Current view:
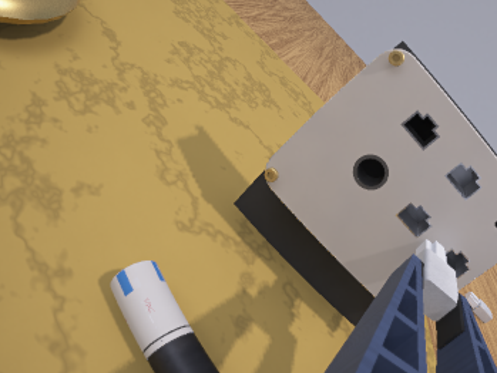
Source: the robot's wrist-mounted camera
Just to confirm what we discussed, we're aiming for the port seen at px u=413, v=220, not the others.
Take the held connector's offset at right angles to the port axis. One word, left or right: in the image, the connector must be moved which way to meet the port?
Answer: left
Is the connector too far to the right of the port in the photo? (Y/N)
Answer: Y
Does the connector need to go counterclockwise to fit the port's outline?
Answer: No
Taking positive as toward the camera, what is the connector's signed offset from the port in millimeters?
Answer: -14.1 mm
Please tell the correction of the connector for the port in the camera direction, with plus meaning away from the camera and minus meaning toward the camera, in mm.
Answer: -14.1 mm
